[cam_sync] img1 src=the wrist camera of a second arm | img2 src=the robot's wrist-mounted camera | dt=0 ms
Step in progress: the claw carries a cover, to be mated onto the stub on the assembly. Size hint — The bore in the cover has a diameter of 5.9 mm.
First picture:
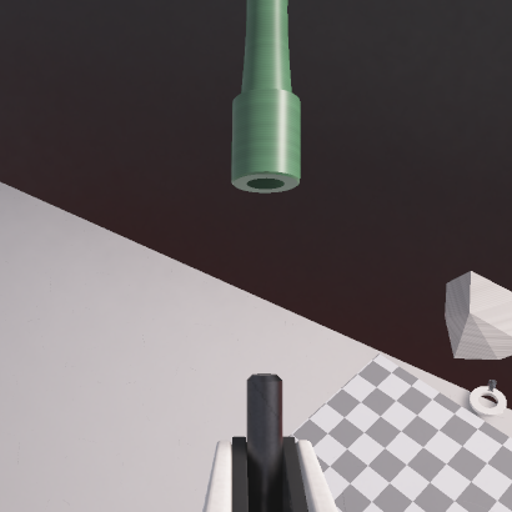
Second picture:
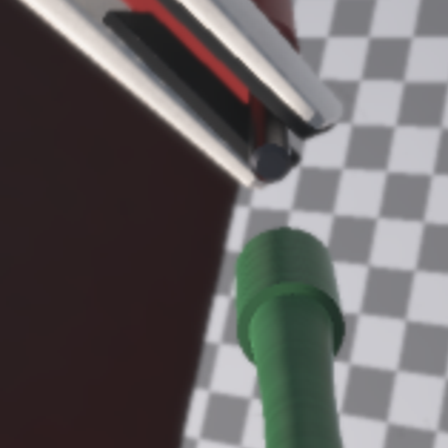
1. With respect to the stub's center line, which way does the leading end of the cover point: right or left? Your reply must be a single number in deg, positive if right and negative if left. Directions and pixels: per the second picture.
-1
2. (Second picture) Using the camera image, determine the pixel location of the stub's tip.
(271, 165)
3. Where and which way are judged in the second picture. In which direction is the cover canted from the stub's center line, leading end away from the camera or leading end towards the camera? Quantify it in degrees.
2° towards
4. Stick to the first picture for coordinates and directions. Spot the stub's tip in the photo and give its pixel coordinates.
(264, 374)
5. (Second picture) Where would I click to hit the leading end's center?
(284, 271)
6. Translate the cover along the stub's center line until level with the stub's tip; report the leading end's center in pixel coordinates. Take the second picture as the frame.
(276, 173)
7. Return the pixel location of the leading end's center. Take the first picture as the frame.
(265, 183)
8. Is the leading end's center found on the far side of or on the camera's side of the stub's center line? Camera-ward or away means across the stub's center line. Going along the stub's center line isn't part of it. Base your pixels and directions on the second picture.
far side
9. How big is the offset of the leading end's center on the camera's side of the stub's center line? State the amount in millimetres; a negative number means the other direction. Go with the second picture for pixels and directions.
-1.1
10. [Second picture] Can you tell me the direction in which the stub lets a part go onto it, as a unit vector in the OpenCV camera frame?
[0.03, -0.34, 0.94]
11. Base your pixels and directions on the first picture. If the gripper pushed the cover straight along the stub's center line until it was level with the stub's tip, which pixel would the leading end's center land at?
(266, 373)
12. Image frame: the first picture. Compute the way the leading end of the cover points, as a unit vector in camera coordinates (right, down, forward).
[-0.01, 1.00, -0.07]
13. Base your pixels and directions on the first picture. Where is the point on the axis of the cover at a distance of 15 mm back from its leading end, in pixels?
(266, 89)
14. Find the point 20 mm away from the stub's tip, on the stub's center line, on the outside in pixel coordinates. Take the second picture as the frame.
(275, 227)
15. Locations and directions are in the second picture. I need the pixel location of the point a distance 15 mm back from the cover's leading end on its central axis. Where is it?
(292, 342)
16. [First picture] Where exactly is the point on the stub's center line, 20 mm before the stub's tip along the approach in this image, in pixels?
(264, 242)
